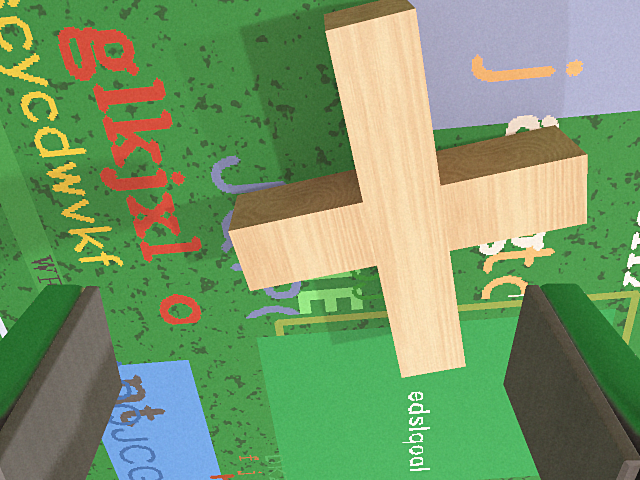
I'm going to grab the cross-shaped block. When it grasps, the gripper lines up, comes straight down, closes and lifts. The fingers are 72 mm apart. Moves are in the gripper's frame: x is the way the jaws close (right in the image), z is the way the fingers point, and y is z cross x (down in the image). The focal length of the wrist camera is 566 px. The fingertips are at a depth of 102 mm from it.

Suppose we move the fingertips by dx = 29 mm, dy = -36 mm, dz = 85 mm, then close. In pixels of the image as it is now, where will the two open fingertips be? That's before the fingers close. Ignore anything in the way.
(289, 32) and (549, 33)

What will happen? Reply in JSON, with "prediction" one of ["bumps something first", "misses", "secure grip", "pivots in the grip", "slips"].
{"prediction": "secure grip"}

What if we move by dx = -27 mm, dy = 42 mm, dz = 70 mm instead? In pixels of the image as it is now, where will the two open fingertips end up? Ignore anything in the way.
(115, 295) and (339, 294)
